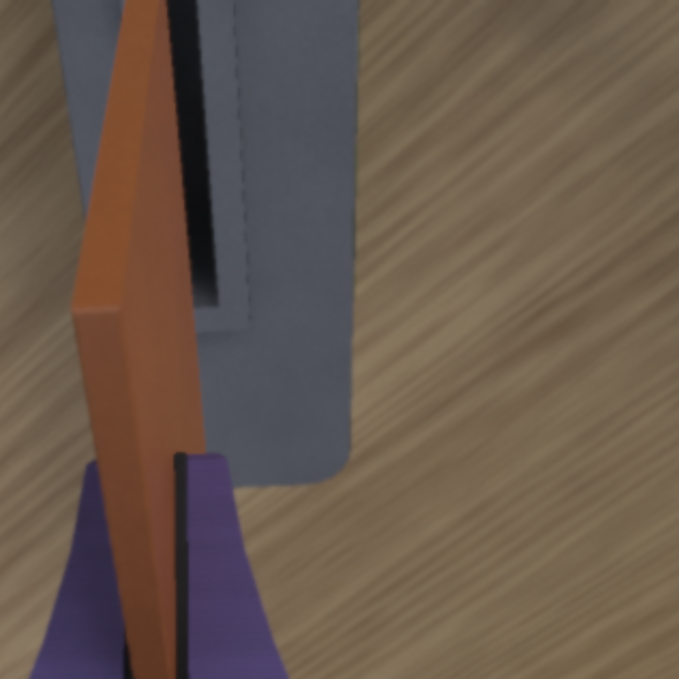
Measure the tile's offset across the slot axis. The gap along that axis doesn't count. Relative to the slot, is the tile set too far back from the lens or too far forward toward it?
Too far forward toward the lens, 0.7 mm.

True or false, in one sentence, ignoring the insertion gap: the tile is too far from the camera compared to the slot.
False, it is not too far from the camera.
